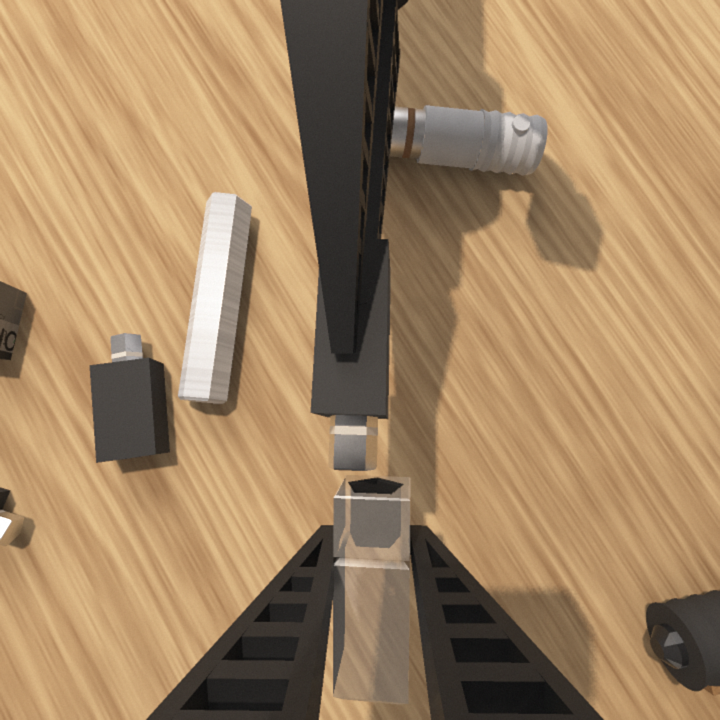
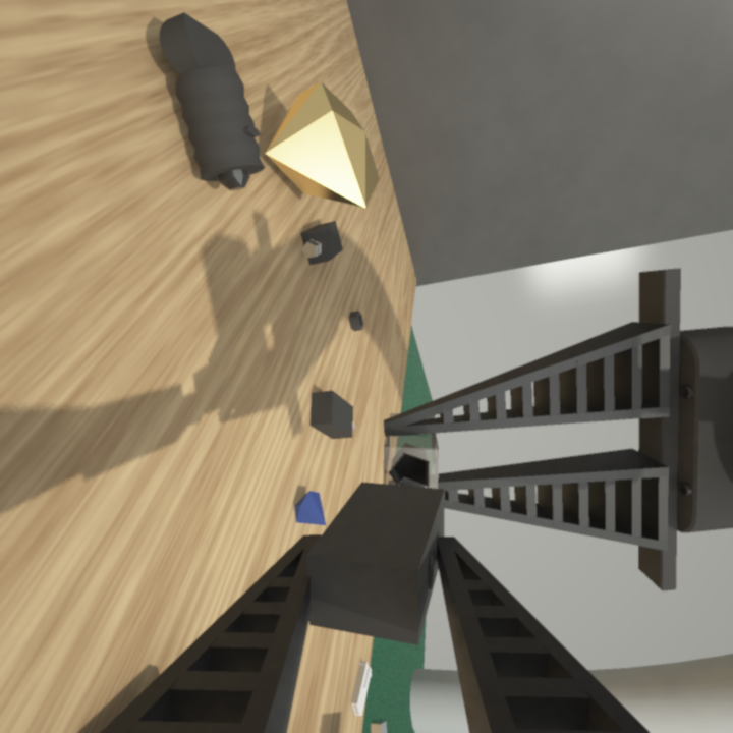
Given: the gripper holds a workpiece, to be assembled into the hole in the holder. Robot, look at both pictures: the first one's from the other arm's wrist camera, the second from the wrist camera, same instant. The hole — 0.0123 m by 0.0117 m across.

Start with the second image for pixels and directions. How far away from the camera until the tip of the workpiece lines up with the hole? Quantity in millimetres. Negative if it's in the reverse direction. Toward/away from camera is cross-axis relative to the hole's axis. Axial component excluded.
-5.6
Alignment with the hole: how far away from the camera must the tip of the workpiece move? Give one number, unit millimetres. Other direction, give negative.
-5.6
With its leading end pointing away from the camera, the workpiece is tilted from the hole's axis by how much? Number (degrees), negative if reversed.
0
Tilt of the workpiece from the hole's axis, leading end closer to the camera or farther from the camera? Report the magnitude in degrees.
0°
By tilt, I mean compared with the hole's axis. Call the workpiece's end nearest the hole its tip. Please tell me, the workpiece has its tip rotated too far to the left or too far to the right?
Too far to the right.
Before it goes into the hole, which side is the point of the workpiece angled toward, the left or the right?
It's angled toward the right.
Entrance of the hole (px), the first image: (374, 485)
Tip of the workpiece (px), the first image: (351, 469)
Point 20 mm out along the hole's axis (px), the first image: (375, 401)
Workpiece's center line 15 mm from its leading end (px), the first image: (353, 406)
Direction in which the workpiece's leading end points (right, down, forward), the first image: [-0.03, 0.99, -0.16]
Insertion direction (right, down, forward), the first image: [-0.01, 1.00, 0.02]
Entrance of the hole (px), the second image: (410, 473)
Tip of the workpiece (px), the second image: (410, 495)
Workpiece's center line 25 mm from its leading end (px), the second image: (392, 533)
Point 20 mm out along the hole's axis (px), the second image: (410, 500)
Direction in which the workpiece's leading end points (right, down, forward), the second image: [0.27, -0.14, 0.95]
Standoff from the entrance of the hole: 3.8 mm
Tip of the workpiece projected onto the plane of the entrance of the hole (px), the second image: (410, 490)
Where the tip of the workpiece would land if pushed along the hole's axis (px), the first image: (351, 484)
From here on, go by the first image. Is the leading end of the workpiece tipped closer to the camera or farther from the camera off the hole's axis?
Closer
